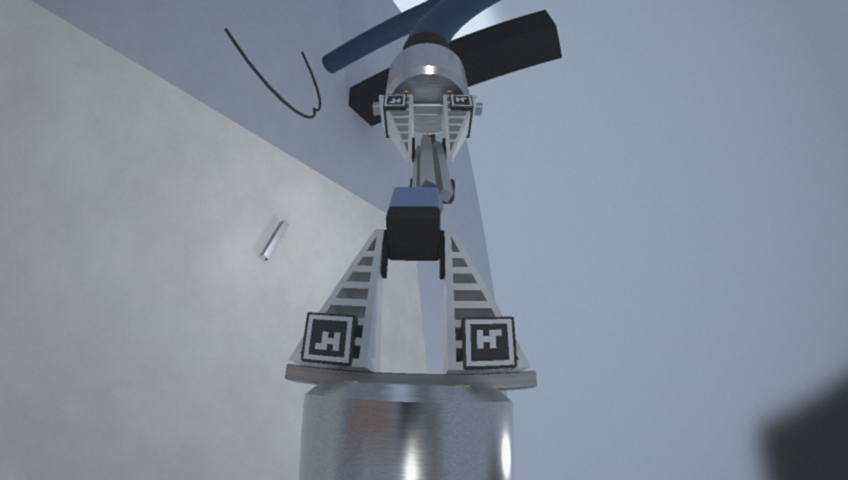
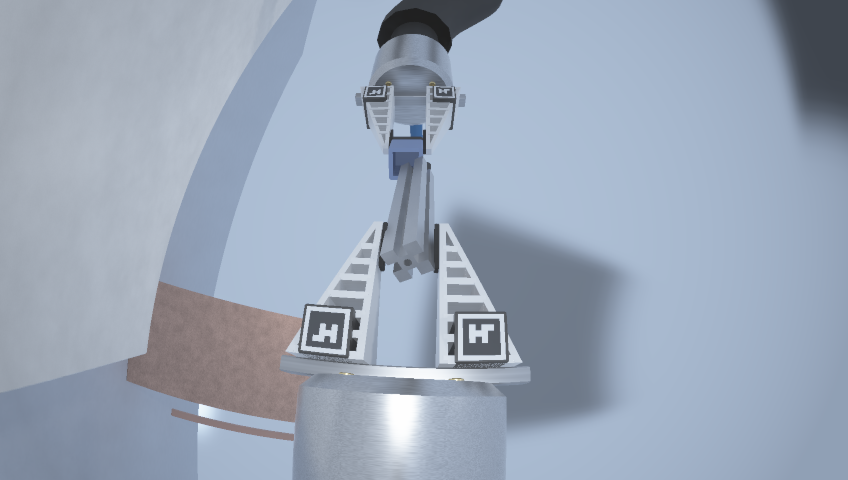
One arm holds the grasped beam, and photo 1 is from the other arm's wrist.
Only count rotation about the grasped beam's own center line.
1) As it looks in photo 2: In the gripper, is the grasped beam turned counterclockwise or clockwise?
Counterclockwise
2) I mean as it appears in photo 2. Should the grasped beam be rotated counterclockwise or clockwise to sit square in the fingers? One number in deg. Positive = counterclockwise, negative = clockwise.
-28
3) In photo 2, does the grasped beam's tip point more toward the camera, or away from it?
Away
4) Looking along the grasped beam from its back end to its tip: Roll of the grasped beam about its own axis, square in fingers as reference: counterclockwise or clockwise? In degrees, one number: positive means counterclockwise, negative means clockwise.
28
